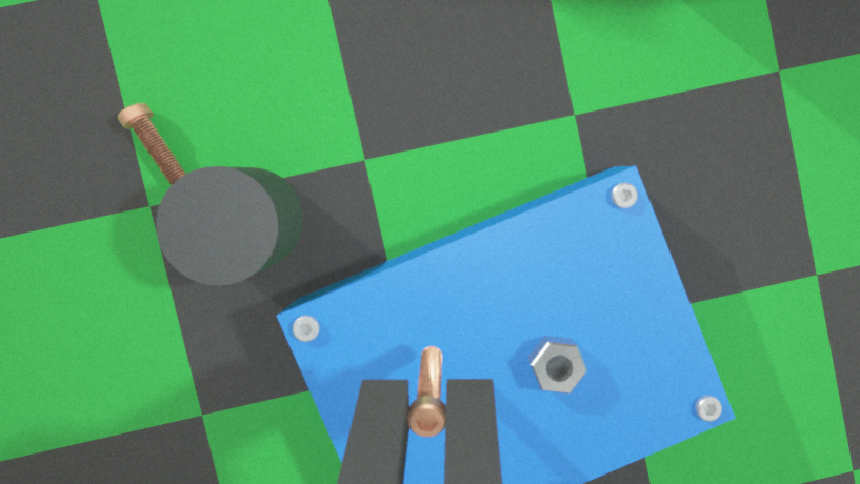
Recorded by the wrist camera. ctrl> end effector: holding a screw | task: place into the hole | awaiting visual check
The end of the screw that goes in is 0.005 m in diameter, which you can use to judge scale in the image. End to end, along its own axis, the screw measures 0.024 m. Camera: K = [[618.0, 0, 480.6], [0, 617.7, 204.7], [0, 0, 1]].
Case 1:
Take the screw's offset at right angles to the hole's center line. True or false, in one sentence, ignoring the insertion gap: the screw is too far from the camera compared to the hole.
False, it is not too far from the camera.
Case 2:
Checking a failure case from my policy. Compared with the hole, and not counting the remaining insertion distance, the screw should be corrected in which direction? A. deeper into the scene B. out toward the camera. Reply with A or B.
A
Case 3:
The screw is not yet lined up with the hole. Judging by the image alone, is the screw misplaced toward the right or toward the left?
Toward the left
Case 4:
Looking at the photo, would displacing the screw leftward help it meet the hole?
No
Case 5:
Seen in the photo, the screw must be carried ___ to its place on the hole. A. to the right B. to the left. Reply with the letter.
A
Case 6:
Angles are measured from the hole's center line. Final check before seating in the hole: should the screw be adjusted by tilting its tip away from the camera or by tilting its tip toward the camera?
It should be adjusted by tilting its tip 16° away from the camera.
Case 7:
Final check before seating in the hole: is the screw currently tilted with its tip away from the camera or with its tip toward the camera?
It is tilted with its tip 16° toward the camera.
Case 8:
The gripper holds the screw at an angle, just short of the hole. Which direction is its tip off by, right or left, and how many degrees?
Right, 4 degrees
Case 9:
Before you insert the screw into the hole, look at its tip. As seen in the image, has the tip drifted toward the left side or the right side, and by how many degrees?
The right side, 4 degrees
